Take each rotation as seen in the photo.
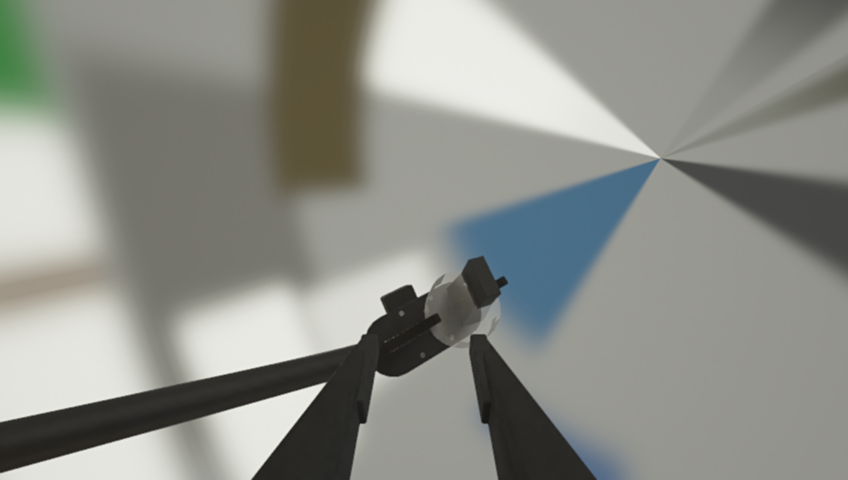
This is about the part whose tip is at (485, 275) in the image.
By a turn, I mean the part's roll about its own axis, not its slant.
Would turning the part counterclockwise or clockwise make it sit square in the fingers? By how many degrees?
Counterclockwise, 11.1 degrees
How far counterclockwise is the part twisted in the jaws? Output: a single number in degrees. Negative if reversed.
-11.1
